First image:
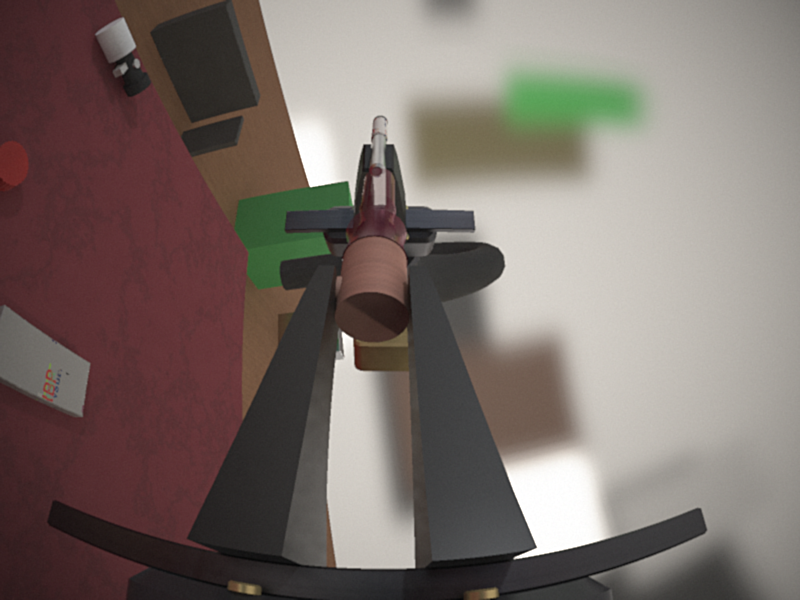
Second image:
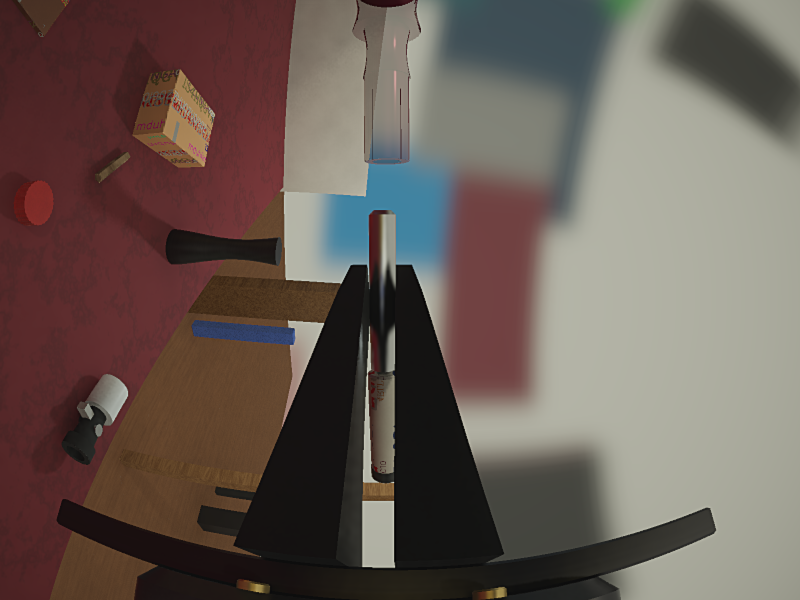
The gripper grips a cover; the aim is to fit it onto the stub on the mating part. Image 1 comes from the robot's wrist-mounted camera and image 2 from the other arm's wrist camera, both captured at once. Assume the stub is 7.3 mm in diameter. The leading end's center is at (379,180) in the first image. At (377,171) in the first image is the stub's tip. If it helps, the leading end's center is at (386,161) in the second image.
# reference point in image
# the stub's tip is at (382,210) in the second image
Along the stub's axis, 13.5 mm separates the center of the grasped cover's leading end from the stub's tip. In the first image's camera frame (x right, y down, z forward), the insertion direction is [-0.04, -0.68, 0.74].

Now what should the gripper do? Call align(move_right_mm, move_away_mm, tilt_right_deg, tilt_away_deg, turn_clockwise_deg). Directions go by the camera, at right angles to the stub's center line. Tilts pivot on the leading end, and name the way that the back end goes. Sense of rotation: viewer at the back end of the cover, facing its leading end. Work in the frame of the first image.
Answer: align(-1.1, 1.4, 1, -1, 0)
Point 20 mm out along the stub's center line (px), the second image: (382,138)
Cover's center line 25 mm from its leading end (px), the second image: (386,77)
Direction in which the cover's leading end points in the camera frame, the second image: [0.01, 0.98, 0.22]
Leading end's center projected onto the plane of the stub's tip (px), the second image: (386,210)
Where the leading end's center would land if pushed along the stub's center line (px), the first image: (379,168)
